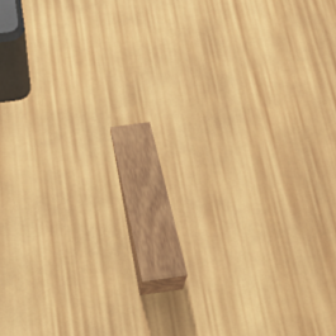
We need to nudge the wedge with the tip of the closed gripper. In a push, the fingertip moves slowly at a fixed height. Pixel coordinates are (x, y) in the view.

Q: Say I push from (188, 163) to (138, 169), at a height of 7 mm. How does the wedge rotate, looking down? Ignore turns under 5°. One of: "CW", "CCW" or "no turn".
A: CCW
